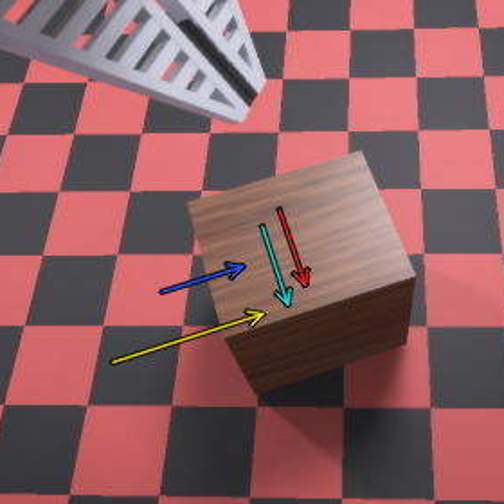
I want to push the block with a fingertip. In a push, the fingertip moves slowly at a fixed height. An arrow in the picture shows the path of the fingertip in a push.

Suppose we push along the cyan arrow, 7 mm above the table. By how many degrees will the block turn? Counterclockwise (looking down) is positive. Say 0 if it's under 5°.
26
